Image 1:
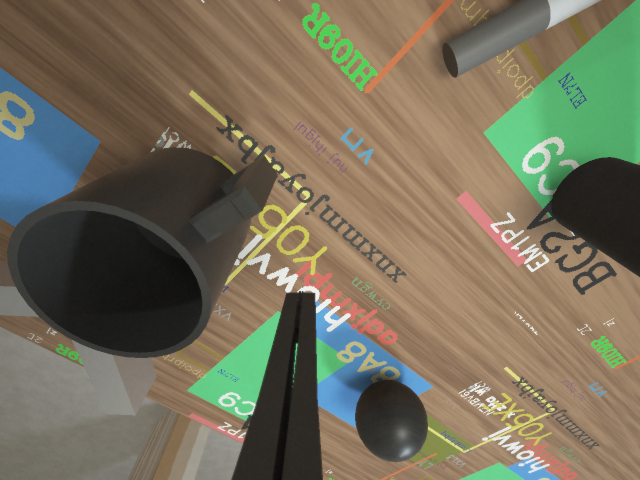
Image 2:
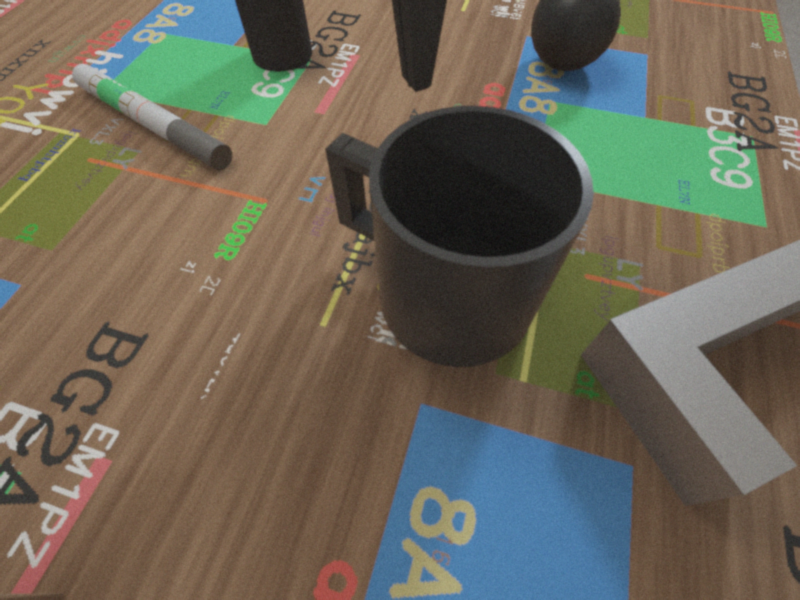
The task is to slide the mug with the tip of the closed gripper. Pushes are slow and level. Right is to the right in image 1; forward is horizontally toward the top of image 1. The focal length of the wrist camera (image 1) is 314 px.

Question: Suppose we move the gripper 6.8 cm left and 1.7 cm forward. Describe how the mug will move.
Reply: It slides along with almost no turn.
